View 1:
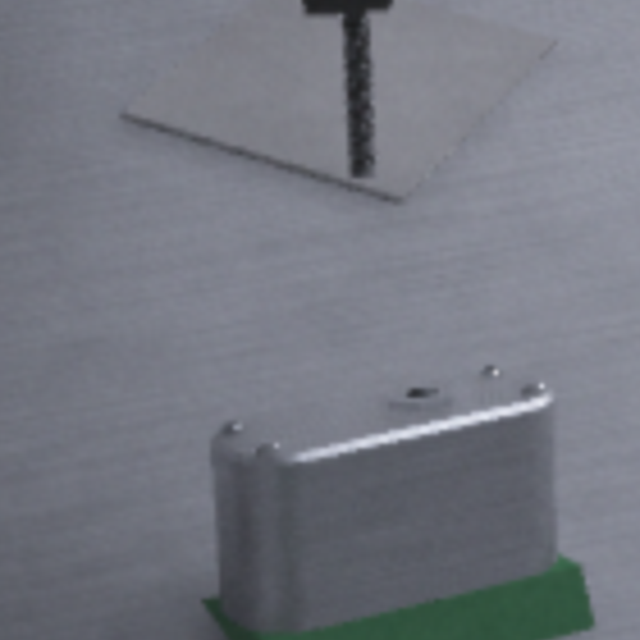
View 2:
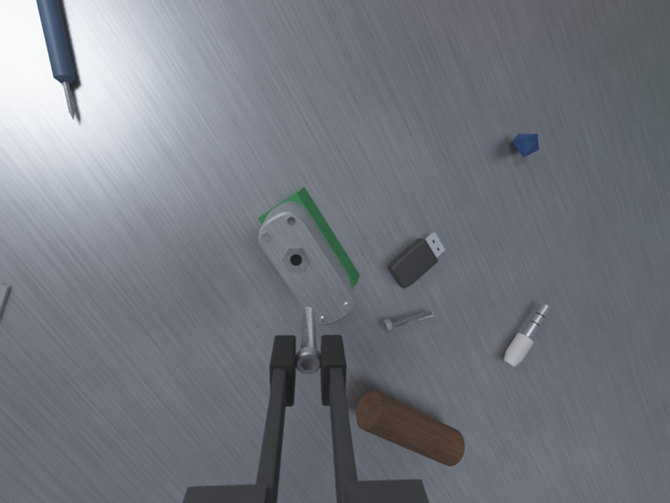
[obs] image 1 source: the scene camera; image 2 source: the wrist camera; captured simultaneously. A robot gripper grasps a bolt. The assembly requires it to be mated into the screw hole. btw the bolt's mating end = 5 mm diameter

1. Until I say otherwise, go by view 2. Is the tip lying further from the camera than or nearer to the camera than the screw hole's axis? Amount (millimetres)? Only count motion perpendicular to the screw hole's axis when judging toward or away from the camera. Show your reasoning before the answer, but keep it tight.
View 2: tip at [308, 312], screw hole at [296, 260]
View 1: tip at [363, 176], screw hole at [421, 392]
Let g be the gap along the axis, d the offset away from view 2's camera, and s the offset to the right in view 2
s ≈ 6.7 mm
In view 2 it looks 19.5 mm out along the axis: 0.31 g + 0.95 d - 0.06 s = 19.5
In view 1 it looks 37.1 mm out along the axis: 0.96 g + 0.04 d - 0.28 s = 37.1
Solving: g = 40.3 mm, d = 7.8 mm
So: 7.8 mm further
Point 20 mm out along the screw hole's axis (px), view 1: [417, 282]
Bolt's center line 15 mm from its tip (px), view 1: [358, 87]
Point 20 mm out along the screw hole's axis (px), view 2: [294, 274]
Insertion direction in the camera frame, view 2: [-0.06, -0.29, 0.96]
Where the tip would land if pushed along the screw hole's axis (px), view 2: [309, 275]
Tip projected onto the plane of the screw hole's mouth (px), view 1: [373, 405]
